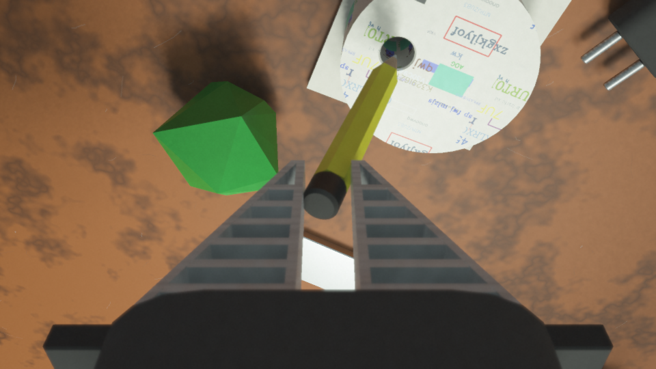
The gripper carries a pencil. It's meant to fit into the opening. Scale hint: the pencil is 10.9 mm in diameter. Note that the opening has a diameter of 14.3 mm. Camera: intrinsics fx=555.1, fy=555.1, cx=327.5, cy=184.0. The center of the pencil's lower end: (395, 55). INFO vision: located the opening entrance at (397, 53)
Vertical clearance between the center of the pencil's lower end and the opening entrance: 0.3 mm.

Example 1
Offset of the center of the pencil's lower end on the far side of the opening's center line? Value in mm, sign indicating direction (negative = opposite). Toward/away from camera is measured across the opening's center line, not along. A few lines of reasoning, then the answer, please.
Leading end at (395, 55), opening at (397, 53)
Gap along the axis ≈ 0.3 mm
Pushed straight in, it lands at (395, 55)
Its miss has a component of 1.6 px away from the camera
Scale that way ≈ 2.24 px/mm
Offset = 1.6 / 2.24 = 0.7 mm
So: 0.7
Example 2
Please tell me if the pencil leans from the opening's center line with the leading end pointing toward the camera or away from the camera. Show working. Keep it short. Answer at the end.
Leading end at (395, 55)
50 mm back along its center line: (365, 113)
If it were straight, that would be at (398, 118)
The difference has a component of 4.7 px toward the camera
At about 2.5 px/mm, that's 4.7 / 2.5 = 1.9 mm
Its rear end leans asin(1.9 / 50) = 2° that way, so its leading end points away from the camera
So: away
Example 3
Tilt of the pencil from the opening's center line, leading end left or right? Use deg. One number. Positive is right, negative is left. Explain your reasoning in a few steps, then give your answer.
Leading end at (395, 55)
50 mm back along its center line: (365, 113)
If it were straight, that would be at (398, 118)
The difference has a component of 31.9 px left
At about 2.91 px/mm, that's 31.9 / 2.91 = 11.0 mm
Its rear end leans asin(11.0 / 50) = 13° that way, so its leading end points right
So: 13
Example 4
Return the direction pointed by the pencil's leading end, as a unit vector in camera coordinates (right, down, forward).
[0.30, -0.58, 0.76]
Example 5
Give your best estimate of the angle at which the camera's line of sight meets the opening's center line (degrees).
25°
